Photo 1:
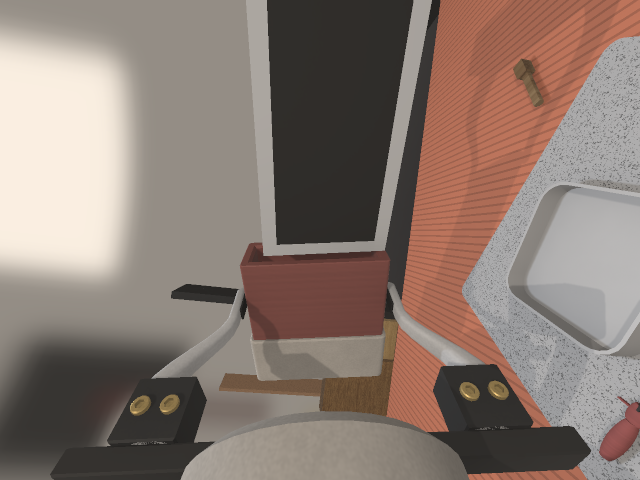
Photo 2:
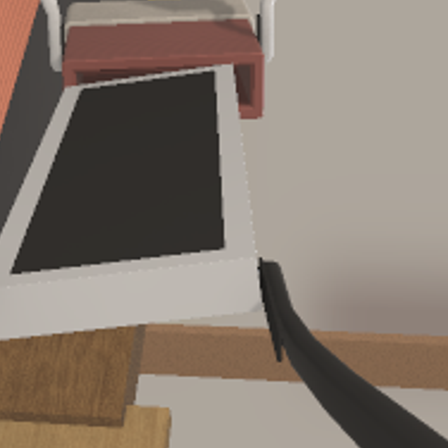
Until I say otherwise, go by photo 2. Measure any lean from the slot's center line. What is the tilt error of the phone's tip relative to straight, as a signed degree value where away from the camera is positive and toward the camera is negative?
+2.9°

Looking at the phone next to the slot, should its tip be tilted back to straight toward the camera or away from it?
Its tip should be tilted back toward the camera.

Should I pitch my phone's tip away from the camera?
No.

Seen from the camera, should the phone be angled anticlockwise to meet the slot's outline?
No

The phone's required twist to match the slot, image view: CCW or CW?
CW

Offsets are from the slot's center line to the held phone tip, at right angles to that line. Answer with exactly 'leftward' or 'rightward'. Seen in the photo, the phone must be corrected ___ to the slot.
rightward

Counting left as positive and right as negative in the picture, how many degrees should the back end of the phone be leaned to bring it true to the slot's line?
-3.7°

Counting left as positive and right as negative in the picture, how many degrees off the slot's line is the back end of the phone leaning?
3.7°

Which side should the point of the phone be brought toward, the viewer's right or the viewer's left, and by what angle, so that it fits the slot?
The viewer's left, 3.7°

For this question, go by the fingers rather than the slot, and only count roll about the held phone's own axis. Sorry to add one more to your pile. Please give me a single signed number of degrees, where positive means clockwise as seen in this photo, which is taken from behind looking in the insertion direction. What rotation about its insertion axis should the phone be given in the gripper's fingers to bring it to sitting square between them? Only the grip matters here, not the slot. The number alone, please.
9.3

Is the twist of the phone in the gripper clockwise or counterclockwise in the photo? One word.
counterclockwise

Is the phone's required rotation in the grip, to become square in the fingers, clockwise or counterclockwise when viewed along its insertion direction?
Clockwise
